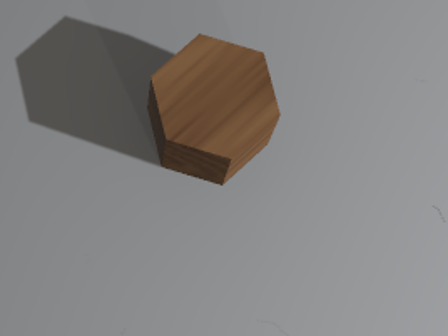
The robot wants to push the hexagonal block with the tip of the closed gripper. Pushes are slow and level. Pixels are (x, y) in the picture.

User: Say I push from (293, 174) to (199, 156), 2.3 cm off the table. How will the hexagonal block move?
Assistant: It slides, and turns clockwise by about 30° (seen from above).
